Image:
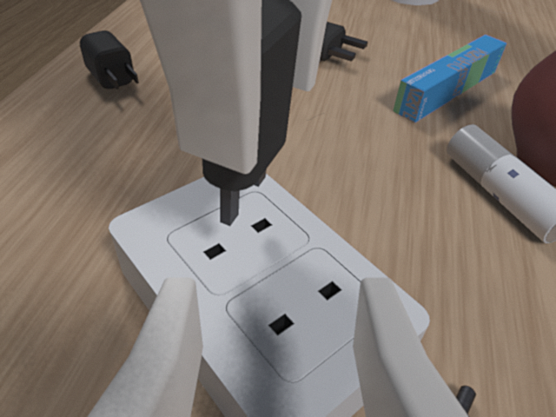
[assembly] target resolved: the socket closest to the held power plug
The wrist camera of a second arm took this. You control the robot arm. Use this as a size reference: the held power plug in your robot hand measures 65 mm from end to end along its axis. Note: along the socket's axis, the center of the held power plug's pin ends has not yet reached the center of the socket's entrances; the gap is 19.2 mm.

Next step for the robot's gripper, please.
Tilt the held power plug's top 2.5 degrees to the left, pivoting on its tip. Roll it 26.9 degrees clockwise, as seen from its top. Move the held power plug 2 mm to the left and 1 mm nearer to the camera. Then push it straight in.
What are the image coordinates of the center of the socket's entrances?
(238, 237)
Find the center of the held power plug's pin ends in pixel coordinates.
(243, 199)
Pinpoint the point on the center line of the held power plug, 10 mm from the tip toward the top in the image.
(245, 178)
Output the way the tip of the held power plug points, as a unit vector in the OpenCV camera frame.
[-0.09, 0.70, 0.71]
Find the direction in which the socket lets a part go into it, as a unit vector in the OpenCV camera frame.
[-0.05, 0.71, 0.70]
